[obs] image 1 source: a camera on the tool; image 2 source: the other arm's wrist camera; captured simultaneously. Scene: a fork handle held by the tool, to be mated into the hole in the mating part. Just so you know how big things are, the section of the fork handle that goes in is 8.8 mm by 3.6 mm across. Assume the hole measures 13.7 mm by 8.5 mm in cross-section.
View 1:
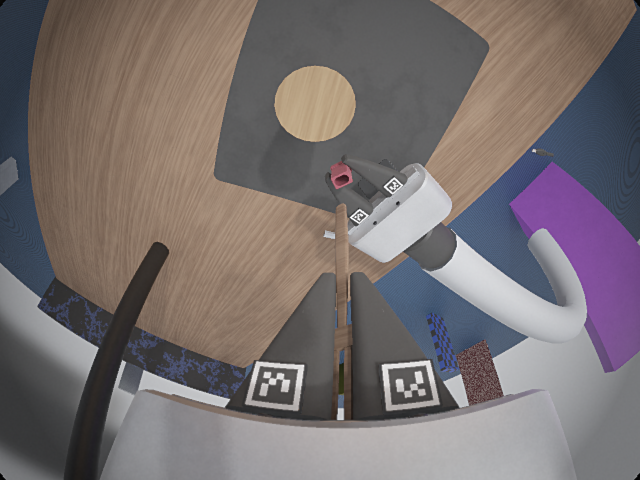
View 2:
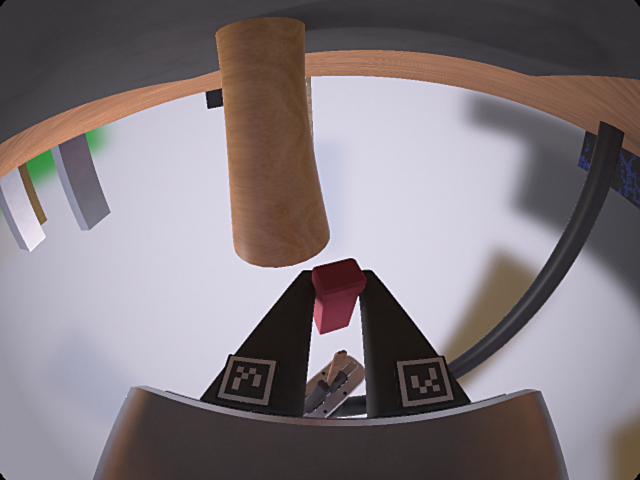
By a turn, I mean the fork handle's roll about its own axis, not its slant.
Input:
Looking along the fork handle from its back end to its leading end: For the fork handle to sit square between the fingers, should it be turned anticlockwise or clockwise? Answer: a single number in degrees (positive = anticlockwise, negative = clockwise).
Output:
-26

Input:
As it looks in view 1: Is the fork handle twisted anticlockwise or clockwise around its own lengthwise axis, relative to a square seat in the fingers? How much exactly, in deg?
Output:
Anticlockwise, 26 degrees
